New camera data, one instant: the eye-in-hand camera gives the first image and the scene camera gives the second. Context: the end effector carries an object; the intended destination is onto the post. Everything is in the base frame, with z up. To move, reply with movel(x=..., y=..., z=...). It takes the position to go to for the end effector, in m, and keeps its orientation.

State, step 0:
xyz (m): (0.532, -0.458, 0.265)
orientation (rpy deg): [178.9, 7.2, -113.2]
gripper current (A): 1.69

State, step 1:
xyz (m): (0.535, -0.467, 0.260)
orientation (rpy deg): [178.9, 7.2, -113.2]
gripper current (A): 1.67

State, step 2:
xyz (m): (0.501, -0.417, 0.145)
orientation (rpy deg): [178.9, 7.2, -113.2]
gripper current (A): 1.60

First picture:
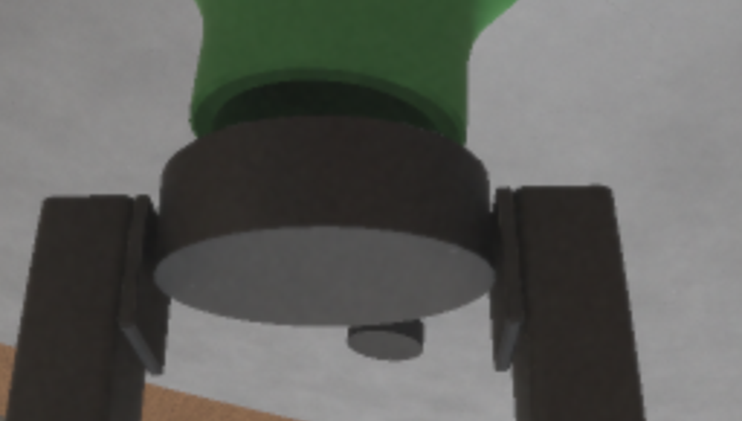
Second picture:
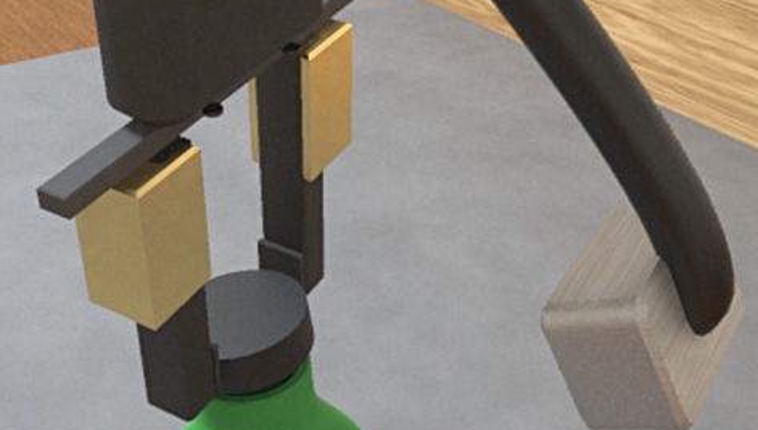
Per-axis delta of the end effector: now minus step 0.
(-0.031, 0.041, -0.120)
